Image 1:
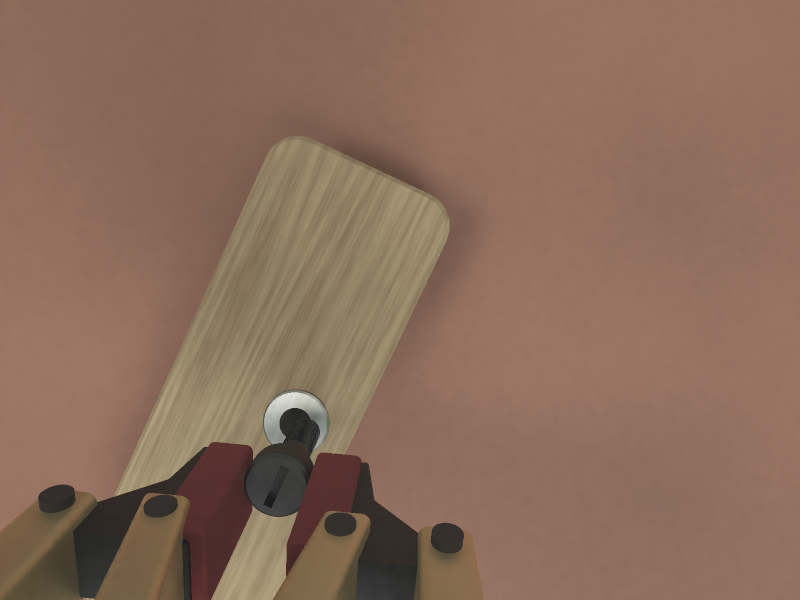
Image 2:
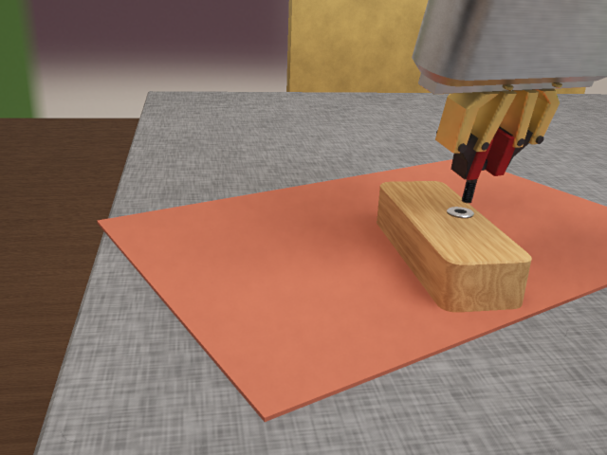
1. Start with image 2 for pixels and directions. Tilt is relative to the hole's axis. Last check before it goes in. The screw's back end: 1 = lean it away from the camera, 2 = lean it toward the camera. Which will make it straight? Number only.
1
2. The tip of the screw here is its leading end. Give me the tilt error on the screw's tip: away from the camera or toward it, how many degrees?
Away from the camera, 3°
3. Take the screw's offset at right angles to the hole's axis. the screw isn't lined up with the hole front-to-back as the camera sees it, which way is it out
back, away from the camera
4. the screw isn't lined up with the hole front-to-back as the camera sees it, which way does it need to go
forward, toward the camera
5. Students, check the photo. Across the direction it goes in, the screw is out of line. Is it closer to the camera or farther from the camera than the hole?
Farther
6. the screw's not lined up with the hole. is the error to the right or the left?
to the right
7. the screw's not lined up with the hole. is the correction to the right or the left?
to the left
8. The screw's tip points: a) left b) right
a
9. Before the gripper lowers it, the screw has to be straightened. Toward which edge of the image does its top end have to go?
Left
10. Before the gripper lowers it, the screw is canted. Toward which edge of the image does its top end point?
Right
